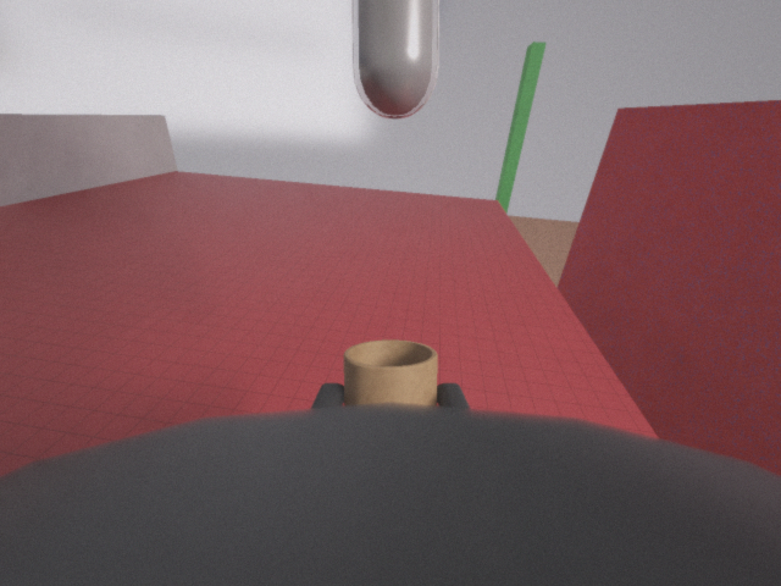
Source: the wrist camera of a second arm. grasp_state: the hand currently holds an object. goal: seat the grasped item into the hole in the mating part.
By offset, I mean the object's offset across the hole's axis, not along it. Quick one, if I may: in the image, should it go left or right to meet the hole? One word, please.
left
